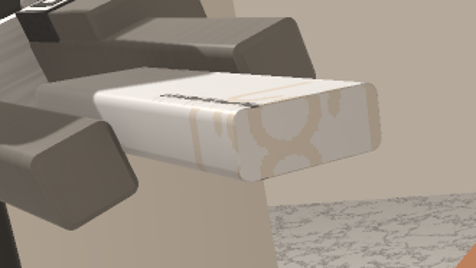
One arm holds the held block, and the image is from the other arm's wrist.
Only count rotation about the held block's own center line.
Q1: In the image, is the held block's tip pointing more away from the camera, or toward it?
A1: toward
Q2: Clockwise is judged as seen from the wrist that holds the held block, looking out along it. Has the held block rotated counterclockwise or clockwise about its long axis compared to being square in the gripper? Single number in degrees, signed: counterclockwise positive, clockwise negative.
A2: 17
